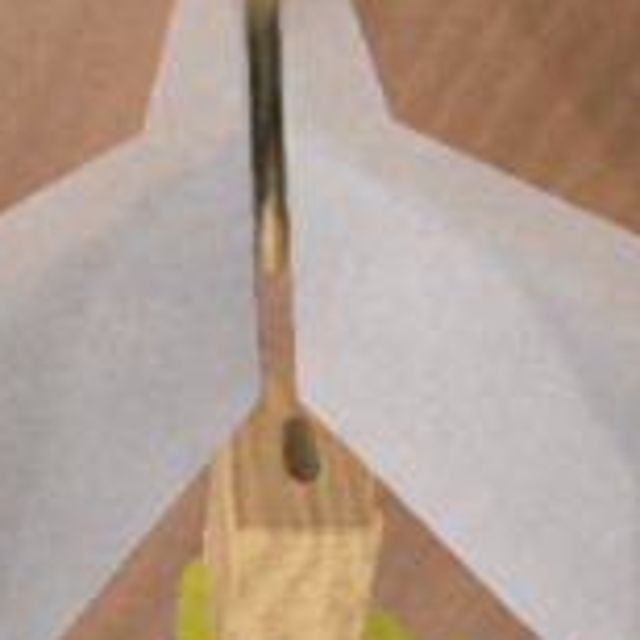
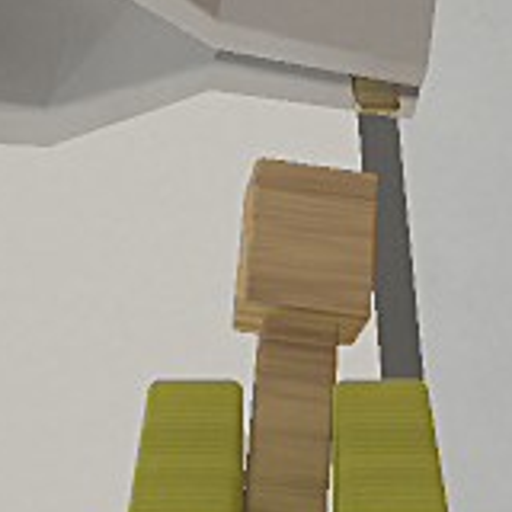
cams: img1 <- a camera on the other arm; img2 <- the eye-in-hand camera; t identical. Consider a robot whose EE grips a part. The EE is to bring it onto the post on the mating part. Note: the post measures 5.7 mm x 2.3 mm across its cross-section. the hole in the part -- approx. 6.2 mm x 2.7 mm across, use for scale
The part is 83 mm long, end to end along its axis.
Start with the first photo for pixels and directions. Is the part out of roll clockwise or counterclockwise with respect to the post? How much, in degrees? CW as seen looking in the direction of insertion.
Clockwise, 4.0°
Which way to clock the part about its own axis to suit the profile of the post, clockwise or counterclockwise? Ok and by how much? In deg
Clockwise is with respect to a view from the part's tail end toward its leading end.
Counterclockwise, 4.0°
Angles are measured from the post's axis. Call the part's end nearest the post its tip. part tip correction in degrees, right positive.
-8.5
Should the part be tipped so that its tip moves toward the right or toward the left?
Its tip should move toward the left.
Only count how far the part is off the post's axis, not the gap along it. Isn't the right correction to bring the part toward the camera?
No
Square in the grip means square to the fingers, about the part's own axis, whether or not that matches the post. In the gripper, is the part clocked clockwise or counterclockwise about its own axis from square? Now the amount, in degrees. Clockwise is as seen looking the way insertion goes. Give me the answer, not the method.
Clockwise, 9.7°
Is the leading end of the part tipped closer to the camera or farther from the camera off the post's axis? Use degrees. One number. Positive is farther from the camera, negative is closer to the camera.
+6.6
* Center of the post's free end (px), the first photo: [272, 247]
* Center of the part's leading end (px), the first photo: [299, 449]
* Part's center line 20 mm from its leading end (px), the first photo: [270, 632]
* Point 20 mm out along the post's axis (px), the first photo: [279, 415]
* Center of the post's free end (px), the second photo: [377, 111]
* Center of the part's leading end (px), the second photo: [310, 183]
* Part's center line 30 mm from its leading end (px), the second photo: [290, 432]
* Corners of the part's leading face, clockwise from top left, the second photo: [257, 155], [380, 173], [359, 209], [243, 193]
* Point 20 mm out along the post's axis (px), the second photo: [391, 251]
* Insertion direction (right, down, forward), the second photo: [-0.05, -0.84, 0.53]
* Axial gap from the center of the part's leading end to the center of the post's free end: 11.7 mm
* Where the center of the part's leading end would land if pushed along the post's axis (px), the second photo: [304, 103]
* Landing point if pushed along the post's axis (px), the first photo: [296, 344]
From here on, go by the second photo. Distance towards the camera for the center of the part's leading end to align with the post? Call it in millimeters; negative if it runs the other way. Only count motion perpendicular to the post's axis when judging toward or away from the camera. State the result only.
-3.1
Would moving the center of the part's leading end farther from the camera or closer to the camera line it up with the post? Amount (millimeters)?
Farther, 3.1 mm
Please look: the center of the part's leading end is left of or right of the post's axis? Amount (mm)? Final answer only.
Left, 8.8 mm
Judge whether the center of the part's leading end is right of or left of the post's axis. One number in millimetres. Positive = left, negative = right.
+8.8
